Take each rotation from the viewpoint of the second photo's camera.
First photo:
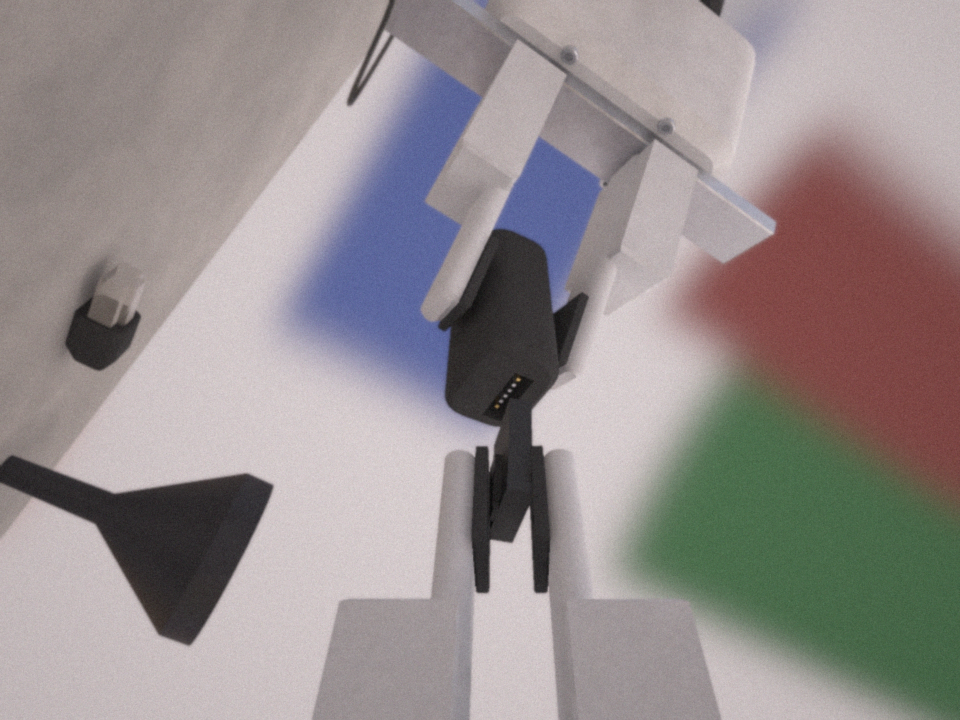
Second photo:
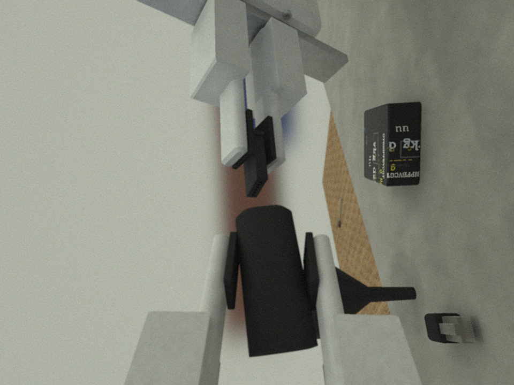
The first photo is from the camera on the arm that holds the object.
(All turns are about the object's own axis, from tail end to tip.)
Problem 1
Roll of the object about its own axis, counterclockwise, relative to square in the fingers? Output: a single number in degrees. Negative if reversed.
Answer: +14

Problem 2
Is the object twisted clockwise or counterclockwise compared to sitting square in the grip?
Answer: Counterclockwise
